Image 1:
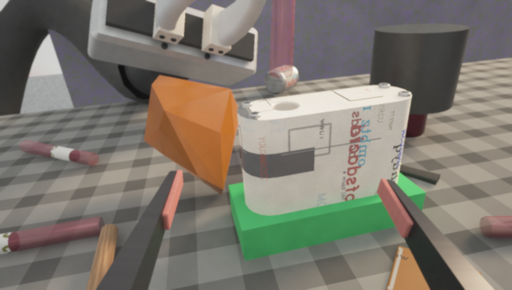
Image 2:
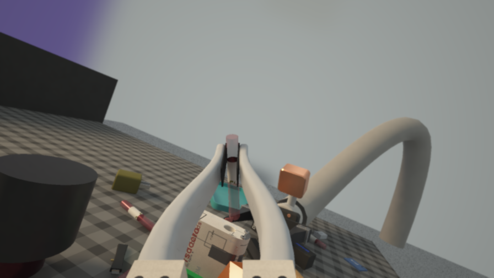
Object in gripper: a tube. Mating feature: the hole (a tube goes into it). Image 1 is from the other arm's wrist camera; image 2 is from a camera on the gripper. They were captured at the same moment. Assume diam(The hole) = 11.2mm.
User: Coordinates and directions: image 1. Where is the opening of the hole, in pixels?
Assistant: (285, 105)
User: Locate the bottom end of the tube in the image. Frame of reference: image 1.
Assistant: (280, 75)
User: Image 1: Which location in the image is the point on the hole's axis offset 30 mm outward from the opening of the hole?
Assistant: (283, 29)
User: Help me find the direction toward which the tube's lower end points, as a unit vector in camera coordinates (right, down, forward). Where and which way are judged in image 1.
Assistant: [-0.05, 1.00, -0.08]
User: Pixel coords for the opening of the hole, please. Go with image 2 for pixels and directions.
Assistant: (229, 228)
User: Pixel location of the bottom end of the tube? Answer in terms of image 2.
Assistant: (234, 216)
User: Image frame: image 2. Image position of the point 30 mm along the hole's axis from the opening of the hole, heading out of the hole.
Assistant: (241, 197)
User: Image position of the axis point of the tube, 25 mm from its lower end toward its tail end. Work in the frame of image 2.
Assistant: (233, 194)
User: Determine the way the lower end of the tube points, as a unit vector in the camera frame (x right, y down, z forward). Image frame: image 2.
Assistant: [0.00, 0.91, 0.42]
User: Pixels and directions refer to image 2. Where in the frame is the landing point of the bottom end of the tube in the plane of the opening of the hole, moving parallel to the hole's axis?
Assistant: (229, 229)
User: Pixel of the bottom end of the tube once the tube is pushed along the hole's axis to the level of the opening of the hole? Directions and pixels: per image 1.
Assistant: (281, 104)
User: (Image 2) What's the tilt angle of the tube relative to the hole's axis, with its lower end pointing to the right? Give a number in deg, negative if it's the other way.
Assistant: 16.7
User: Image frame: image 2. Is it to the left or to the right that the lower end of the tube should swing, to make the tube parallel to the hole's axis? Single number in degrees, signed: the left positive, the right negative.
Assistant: 16.7
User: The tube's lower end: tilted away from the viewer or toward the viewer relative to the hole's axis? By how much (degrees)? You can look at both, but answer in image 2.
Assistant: 26.3° away
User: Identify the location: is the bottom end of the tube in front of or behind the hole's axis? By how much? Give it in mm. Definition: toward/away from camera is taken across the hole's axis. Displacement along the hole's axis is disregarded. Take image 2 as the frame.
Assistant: 2.7 mm in front
